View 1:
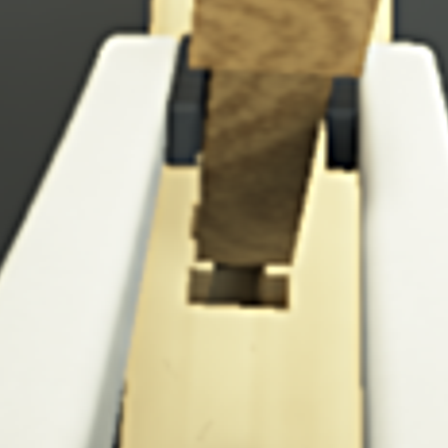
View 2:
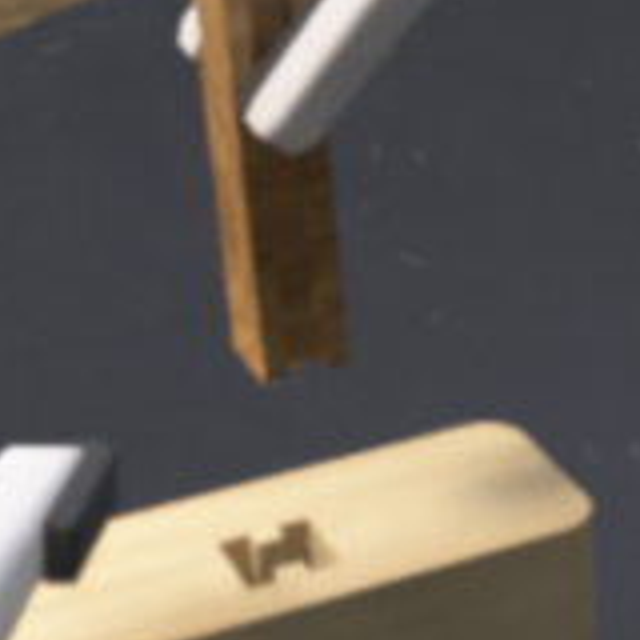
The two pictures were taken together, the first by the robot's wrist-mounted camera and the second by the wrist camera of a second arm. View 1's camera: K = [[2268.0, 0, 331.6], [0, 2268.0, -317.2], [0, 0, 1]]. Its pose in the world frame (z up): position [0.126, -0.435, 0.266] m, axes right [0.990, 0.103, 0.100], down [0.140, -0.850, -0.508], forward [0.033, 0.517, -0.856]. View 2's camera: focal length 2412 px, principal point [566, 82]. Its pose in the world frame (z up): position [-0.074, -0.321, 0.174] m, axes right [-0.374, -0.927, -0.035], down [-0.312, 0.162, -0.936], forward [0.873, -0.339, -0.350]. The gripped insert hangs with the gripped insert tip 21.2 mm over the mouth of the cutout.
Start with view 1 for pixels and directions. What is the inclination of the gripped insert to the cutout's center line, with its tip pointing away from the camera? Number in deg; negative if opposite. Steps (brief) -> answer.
Tip at [245, 218]
30 mm back along its center line: [264, 88]
If it were straight, that would be at [271, 100]
The difference has a component of 9.5 px farther from the camera
At about 12.21 px/mm, that's 9.5 / 12.21 = 0.8 mm
Its rear end leans asin(0.8 / 30) = 2° that way, so its tip points closer to the camera
So: -2
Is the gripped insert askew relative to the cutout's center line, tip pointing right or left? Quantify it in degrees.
1° right
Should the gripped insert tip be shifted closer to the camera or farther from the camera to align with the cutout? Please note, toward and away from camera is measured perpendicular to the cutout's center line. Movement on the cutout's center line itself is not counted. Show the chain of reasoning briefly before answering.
View 1: tip at [245, 218], cutout at [240, 256]
View 2: tip at [292, 358], cutout at [279, 551]
Let g be the gap along the axis, d the offset away from view 1's camera, and s the offset to the right in view 1
s ≈ -0.3 mm
In view 1 it looks 3.3 mm out along the axis: 0.29 g + 0.96 d = 3.3
In view 2 it looks 18.2 mm out along the axis: 0.86 g - 0.07 d + 0.51 s = 18.2
Solving: g = 21.1 mm, d = -2.9 mm
So: Farther
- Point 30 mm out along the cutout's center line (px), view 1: [263, 155]
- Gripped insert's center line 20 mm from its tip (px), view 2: [272, 171]
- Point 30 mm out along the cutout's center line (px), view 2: [255, 279]
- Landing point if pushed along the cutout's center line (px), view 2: [308, 548]
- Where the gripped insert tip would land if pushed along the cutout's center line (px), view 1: [230, 285]
